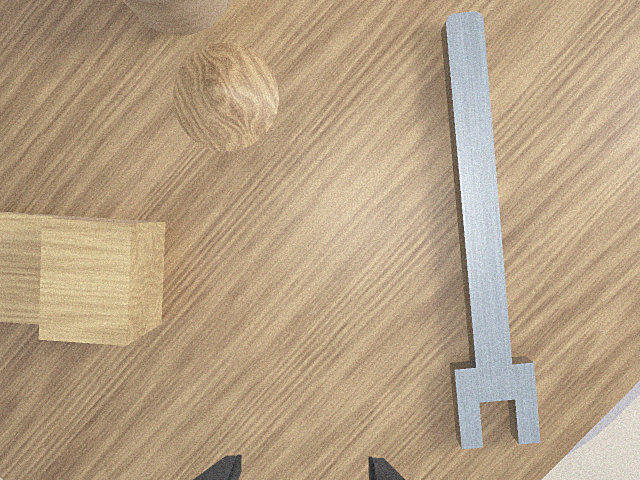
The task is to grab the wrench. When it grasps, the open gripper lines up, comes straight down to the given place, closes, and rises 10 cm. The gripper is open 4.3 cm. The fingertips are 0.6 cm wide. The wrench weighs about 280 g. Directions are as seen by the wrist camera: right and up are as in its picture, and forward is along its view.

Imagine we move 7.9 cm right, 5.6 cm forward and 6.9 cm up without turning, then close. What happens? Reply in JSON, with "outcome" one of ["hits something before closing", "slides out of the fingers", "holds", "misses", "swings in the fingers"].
{"outcome": "holds"}

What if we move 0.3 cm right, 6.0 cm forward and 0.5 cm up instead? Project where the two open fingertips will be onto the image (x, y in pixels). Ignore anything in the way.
[270, 390] and [362, 391]
